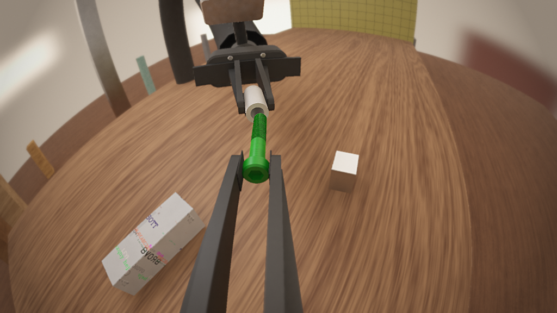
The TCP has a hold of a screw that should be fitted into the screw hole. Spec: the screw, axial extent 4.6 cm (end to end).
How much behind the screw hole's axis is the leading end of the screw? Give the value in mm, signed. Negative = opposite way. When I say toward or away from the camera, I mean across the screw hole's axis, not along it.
-0.8

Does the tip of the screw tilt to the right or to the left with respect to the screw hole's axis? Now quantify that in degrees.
10° right

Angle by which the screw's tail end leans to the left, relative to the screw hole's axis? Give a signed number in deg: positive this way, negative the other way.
10
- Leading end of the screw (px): (260, 118)
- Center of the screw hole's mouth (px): (257, 113)
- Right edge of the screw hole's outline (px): (264, 111)
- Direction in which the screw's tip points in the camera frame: [-0.03, -0.67, 0.74]
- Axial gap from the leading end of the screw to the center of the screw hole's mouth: 8.7 mm
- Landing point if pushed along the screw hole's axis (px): (258, 112)
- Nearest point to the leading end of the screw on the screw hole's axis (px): (258, 120)
